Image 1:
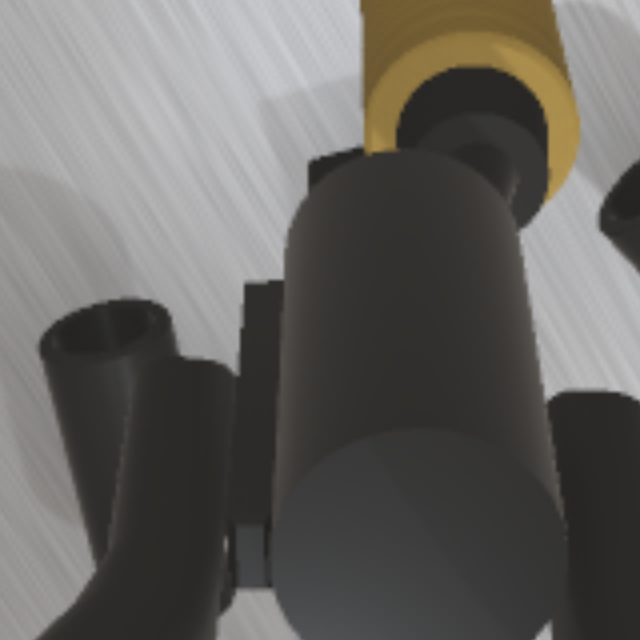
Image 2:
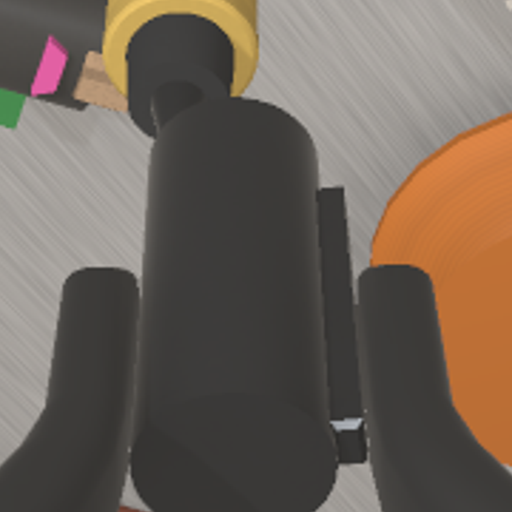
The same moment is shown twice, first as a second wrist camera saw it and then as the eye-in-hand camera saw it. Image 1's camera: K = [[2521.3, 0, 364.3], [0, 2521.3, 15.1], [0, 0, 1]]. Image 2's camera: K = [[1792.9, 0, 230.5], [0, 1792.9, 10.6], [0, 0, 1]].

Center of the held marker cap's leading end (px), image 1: [402, 256]
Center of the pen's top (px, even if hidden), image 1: [481, 210]
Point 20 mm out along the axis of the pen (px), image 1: [498, 343]
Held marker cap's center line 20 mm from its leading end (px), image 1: [410, 399]
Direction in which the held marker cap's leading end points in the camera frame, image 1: [-0.01, -0.34, 0.94]
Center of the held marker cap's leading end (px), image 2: [233, 164]
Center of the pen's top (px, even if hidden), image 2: [177, 136]
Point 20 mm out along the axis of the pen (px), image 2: [171, 273]
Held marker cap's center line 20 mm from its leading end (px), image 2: [233, 309]
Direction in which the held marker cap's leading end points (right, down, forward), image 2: [0.00, -0.54, 0.84]
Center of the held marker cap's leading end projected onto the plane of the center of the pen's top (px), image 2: [233, 125]
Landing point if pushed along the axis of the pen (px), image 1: [400, 219]

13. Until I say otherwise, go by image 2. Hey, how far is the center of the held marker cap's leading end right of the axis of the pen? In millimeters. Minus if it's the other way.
5

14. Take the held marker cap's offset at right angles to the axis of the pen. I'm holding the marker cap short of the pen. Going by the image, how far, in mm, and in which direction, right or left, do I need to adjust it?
5 mm, left

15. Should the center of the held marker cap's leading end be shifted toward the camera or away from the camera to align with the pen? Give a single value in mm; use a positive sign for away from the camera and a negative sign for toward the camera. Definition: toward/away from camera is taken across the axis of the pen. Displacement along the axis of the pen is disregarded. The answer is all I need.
1

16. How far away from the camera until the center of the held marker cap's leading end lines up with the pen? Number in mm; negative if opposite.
1
